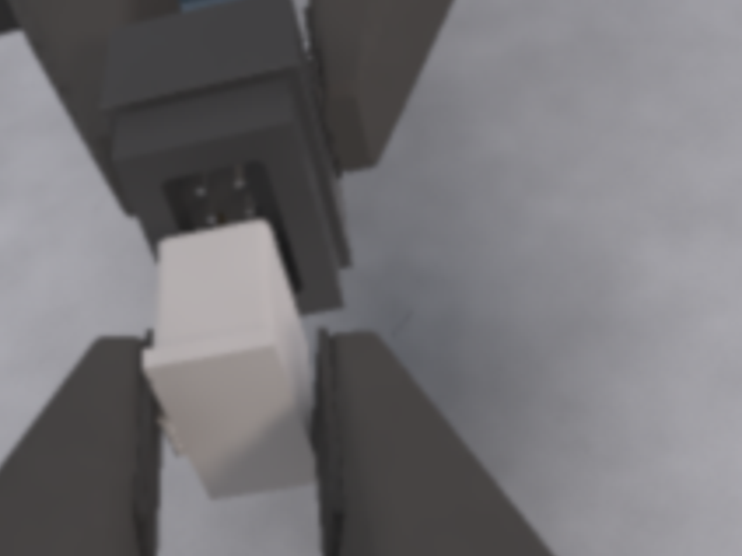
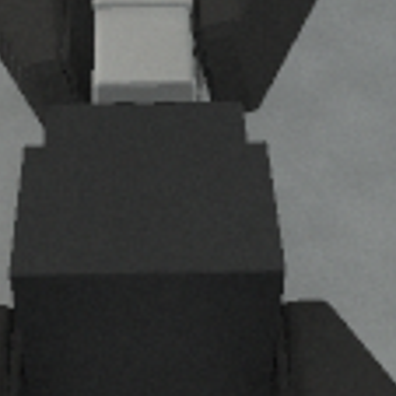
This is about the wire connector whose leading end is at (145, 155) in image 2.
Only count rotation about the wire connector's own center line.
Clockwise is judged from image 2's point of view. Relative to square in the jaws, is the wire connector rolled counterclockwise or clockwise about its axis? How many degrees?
14 degrees clockwise

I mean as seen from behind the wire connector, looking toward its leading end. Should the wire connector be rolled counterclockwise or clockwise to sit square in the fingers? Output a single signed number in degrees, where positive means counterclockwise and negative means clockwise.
-14

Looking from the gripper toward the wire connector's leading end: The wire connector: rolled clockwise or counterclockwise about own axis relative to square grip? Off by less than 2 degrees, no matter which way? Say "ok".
Counterclockwise

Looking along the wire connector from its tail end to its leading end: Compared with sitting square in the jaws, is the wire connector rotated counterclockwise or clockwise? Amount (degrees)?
14 degrees counterclockwise
